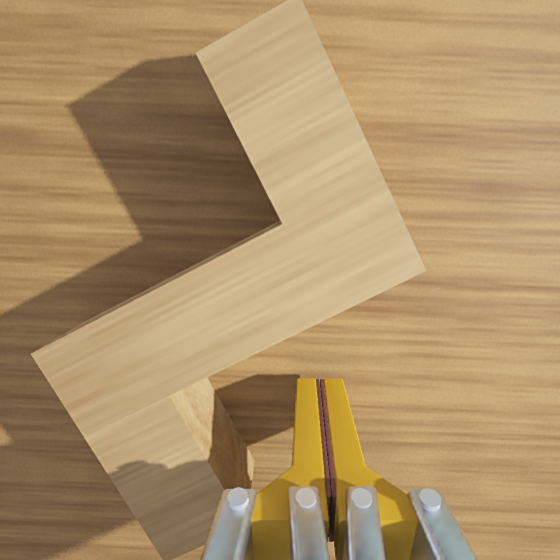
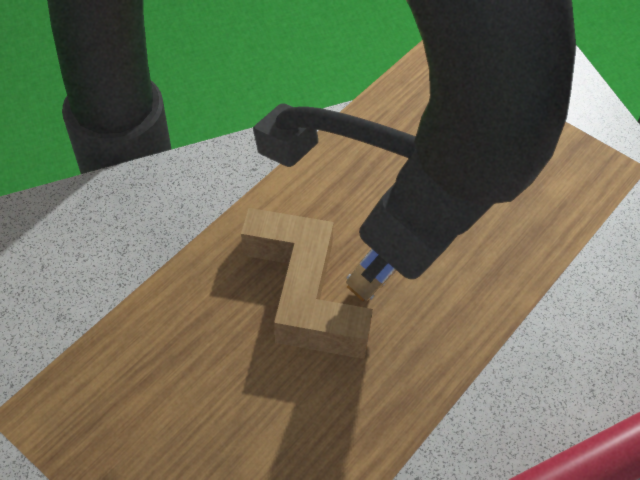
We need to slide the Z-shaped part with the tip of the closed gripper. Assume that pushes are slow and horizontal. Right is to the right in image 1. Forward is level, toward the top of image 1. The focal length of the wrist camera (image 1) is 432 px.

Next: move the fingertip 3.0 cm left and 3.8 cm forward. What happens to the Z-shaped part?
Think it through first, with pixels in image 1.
The push goes from (318, 400) to (222, 282).
In image 1, it goes mostly up.
The center of mass is at (231, 299). Projected to the push's height, it's at (234, 293).
The push's line passes through the center of mass.
Pushing up, through the center of mass, slides it with almost no turn.
Answer: It slides along with almost no turn.
